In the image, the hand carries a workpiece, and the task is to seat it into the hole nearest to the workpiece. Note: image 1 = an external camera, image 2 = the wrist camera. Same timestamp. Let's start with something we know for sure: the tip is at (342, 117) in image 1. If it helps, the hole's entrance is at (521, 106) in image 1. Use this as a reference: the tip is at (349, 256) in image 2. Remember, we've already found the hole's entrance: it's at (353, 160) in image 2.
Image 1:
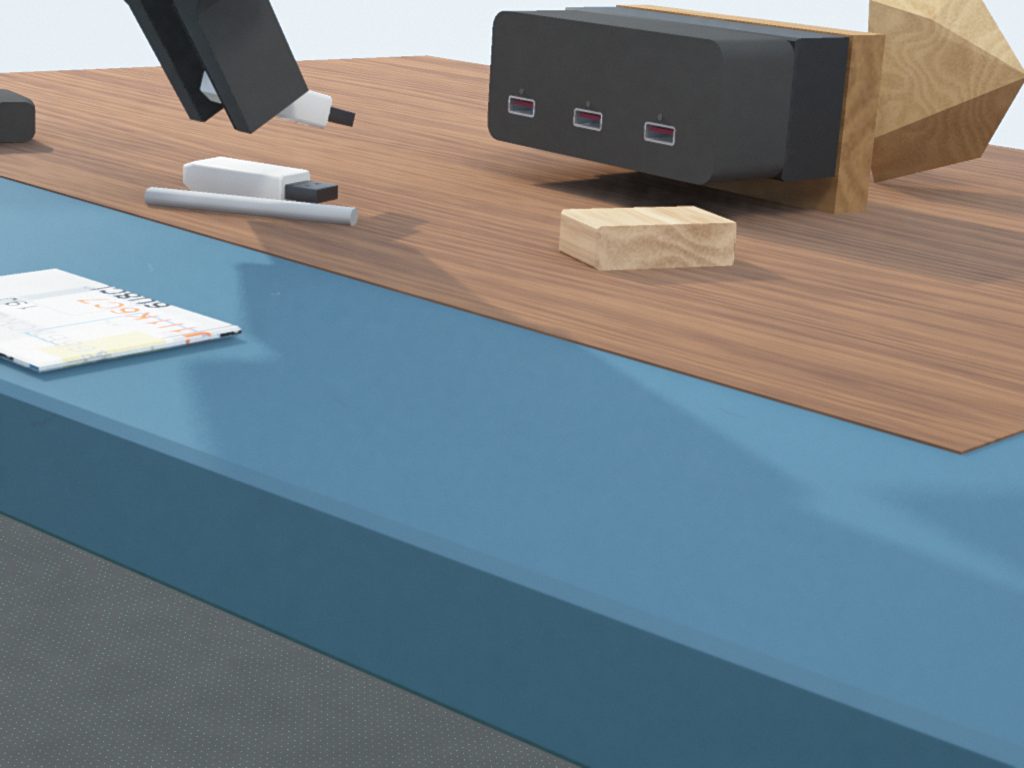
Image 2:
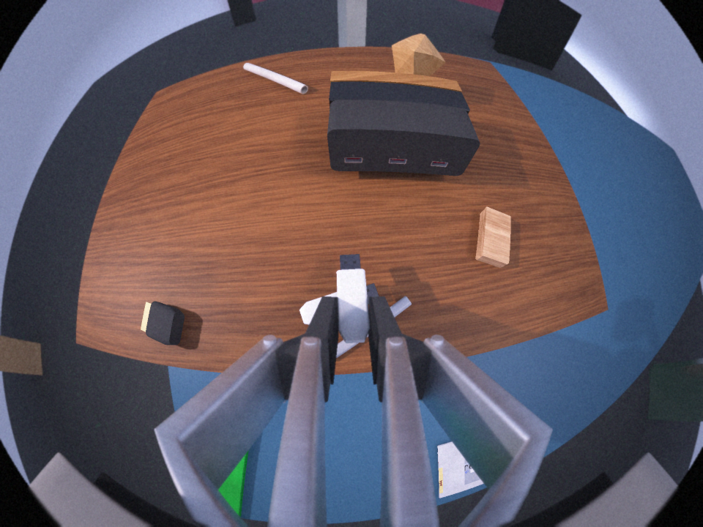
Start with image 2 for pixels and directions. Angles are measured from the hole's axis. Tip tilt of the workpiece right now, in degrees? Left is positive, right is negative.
+3°
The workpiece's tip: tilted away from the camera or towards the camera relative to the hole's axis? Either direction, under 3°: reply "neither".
away
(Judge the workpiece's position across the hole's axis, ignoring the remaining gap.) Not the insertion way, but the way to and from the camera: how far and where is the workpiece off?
1.0 mm too far from the camera
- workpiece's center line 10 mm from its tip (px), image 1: (318, 111)
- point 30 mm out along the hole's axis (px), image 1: (454, 110)
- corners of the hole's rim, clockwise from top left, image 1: (510, 97), (533, 101), (532, 115), (509, 110)
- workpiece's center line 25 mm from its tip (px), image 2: (352, 293)
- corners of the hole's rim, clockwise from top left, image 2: (345, 158), (361, 158), (361, 162), (345, 162)
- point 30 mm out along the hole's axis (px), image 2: (353, 193)
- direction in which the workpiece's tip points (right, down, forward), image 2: [-0.06, -0.83, 0.55]
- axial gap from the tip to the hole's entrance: 74.4 mm
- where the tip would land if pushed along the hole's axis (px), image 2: (350, 160)
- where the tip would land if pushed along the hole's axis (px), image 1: (516, 108)
